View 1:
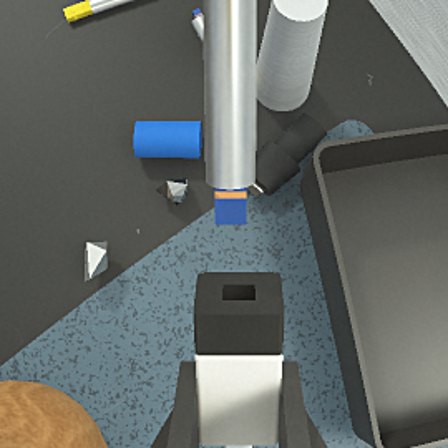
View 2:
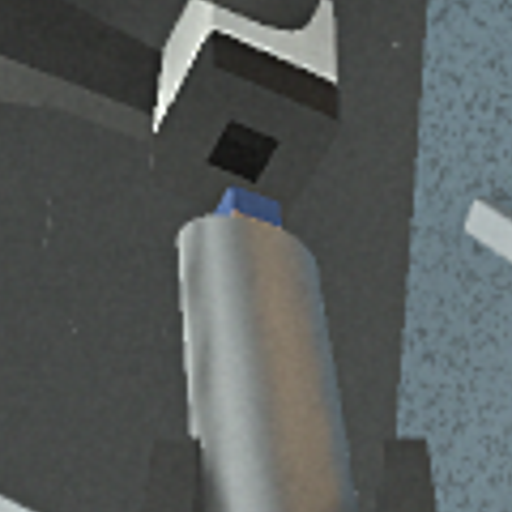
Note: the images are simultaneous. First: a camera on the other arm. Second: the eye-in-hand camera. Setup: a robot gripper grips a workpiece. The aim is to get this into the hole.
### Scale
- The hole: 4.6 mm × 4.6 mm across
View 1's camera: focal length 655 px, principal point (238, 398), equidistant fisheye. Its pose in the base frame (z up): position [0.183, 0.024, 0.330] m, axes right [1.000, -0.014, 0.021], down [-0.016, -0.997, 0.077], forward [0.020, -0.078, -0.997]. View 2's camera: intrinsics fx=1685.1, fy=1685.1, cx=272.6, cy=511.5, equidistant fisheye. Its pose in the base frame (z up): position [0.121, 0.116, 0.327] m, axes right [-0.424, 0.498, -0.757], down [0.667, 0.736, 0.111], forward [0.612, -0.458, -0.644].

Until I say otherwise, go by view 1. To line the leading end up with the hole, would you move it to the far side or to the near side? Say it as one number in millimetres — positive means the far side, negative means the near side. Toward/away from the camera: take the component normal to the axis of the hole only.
+0.3
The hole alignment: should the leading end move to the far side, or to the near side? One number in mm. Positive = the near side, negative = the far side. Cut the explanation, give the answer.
-0.3
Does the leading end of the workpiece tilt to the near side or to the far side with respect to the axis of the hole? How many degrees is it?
6° to the near side
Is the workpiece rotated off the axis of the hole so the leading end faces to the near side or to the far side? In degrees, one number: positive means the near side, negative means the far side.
+6
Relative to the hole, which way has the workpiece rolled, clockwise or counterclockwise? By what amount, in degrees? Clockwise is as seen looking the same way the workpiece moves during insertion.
0°
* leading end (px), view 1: (230, 220)
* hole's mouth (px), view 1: (238, 292)
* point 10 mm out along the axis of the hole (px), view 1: (238, 226)
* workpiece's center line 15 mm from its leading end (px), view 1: (230, 107)
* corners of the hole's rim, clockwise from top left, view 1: (222, 284), (254, 284), (255, 300), (222, 300)
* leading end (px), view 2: (242, 212)
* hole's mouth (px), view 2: (243, 151)
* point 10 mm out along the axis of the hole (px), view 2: (240, 217)
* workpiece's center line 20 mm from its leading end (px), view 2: (263, 381)
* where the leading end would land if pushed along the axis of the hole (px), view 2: (245, 140)
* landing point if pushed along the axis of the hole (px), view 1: (231, 293)
